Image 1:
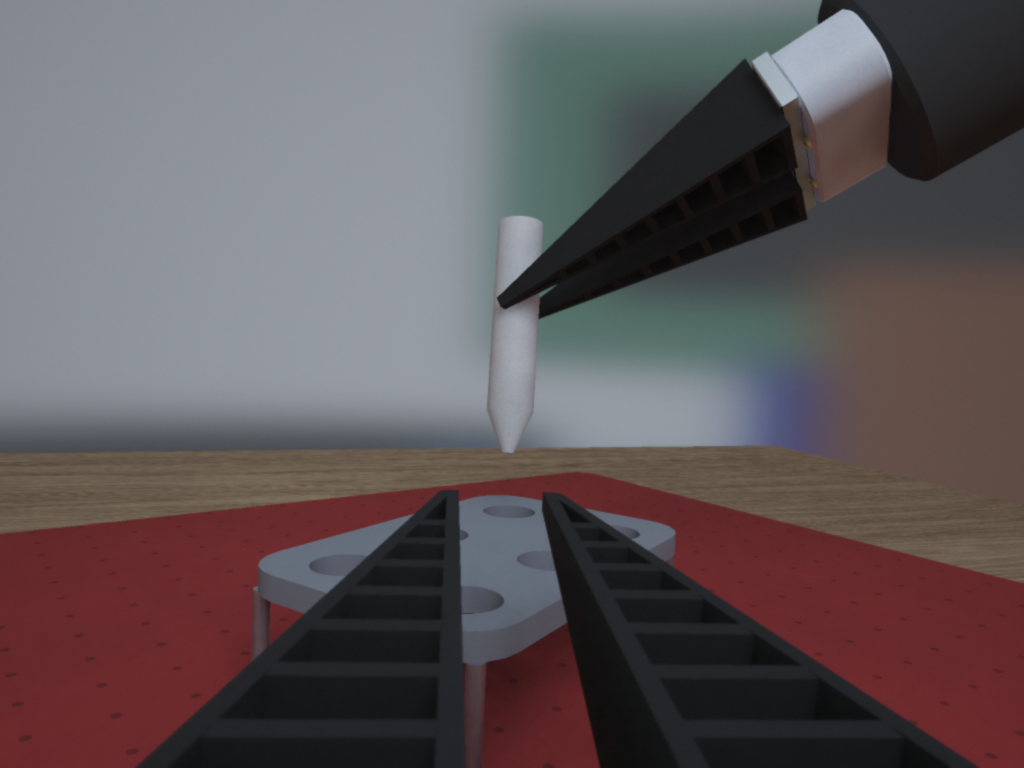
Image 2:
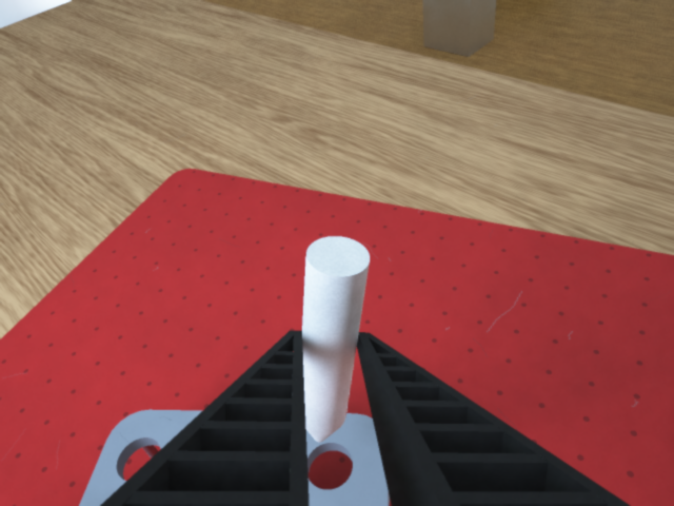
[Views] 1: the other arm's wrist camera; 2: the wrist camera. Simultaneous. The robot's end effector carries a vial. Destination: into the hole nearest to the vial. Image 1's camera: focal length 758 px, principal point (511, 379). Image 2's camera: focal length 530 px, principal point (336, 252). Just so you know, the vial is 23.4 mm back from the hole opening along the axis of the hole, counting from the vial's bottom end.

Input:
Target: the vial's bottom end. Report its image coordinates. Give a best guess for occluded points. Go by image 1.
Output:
(507, 453)

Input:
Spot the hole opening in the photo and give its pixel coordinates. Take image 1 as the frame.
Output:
(509, 511)

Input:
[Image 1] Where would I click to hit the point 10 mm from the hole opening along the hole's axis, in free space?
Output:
(510, 486)

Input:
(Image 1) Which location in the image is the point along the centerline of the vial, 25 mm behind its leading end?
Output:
(511, 390)

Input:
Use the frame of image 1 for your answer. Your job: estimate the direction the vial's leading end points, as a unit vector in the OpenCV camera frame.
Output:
[-0.06, 0.98, -0.17]

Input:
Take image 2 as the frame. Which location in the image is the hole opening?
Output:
(329, 465)

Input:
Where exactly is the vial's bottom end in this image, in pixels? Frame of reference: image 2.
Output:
(319, 436)

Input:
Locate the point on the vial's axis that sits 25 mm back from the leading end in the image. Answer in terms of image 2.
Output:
(323, 399)

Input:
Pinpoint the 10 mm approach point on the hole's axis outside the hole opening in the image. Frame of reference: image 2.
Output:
(325, 455)

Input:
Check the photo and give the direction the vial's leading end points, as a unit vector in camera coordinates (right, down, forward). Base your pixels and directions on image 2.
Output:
[-0.08, 0.78, 0.62]

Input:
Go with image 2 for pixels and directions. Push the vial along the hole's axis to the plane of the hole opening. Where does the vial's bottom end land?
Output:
(328, 462)

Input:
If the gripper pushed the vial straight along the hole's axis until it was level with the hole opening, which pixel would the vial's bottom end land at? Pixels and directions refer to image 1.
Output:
(505, 511)

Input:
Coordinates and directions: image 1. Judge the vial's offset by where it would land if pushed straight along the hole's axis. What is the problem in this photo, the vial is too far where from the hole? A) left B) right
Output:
A

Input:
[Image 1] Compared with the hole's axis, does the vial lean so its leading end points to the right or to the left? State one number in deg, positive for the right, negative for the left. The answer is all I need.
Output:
-1

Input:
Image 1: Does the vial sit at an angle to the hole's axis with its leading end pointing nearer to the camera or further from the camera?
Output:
Nearer

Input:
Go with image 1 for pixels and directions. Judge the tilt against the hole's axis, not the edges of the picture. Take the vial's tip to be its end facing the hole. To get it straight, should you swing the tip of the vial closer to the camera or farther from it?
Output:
farther
